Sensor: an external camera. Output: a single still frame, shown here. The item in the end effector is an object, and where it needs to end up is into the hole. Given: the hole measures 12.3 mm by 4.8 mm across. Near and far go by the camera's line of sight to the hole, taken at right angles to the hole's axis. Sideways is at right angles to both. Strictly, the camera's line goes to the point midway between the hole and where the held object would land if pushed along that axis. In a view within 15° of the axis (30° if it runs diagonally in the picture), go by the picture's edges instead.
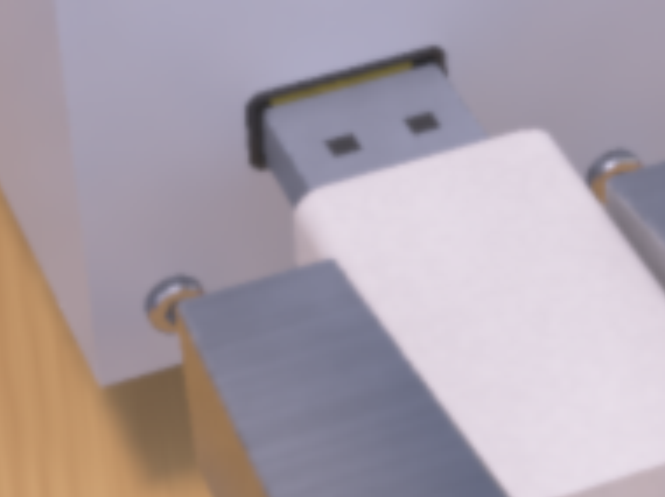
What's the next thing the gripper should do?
It's lined up and straight, so slide it straight in.
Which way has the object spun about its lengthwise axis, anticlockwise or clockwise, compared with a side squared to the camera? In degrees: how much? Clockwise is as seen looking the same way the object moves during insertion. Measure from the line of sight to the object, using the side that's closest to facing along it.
Clockwise, 24°
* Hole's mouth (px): (347, 107)
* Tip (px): (350, 112)
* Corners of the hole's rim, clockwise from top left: (255, 102), (435, 53), (437, 113), (259, 162)
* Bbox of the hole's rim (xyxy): [255, 53, 437, 162]
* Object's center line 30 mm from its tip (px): (544, 404)
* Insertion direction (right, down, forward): [-0.41, -0.53, 0.75]
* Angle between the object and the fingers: 8°
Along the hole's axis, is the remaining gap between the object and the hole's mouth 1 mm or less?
Yes
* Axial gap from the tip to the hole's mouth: 0.5 mm
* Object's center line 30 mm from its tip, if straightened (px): (544, 404)
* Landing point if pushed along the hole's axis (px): (347, 107)
